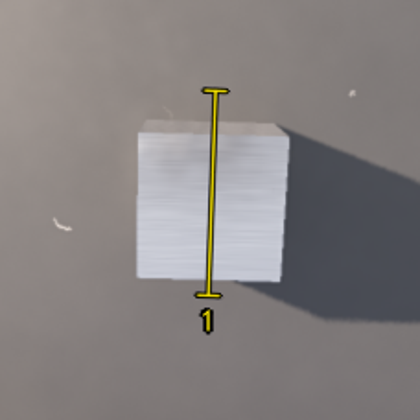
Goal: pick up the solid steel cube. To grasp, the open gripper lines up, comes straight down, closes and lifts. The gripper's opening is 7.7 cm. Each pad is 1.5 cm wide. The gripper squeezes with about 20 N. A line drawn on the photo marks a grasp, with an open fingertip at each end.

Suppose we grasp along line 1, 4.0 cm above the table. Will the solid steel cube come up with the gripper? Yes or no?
Yes
